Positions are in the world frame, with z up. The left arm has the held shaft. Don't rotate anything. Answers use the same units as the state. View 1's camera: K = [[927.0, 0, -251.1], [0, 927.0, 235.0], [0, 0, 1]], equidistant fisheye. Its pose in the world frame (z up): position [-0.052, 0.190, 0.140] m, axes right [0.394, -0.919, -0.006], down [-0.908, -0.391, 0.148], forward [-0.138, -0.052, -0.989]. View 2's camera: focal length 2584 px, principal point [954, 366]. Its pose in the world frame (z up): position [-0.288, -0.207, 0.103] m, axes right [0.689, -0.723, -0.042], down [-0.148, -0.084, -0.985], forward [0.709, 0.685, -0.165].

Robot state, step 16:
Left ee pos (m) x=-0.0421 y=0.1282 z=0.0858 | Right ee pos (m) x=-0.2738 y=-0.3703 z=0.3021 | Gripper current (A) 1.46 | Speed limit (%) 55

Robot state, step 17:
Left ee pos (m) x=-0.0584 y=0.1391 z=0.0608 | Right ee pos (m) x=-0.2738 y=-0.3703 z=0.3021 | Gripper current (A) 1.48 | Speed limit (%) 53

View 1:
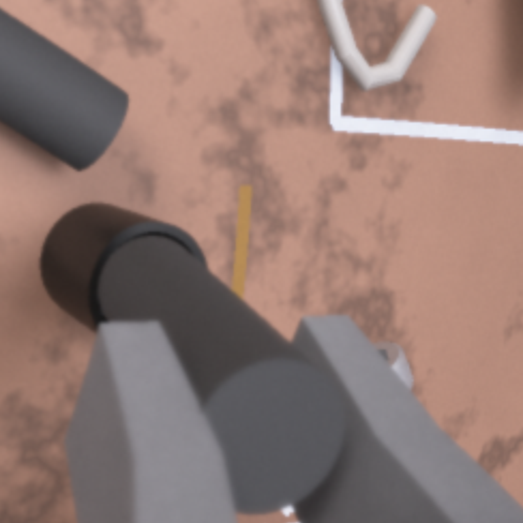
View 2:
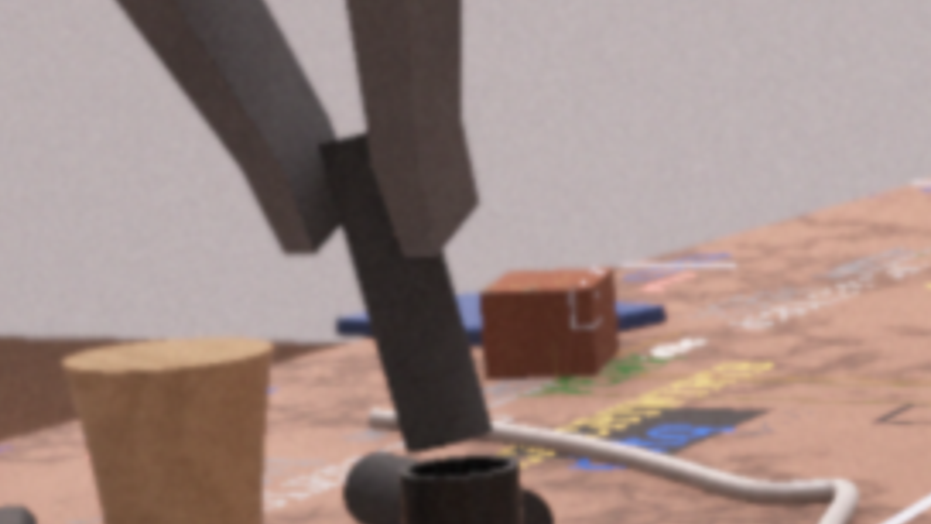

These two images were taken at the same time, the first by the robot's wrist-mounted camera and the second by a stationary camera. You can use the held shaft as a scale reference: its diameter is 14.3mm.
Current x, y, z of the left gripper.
x=-0.0584 y=0.1391 z=0.0608
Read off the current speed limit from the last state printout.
53%
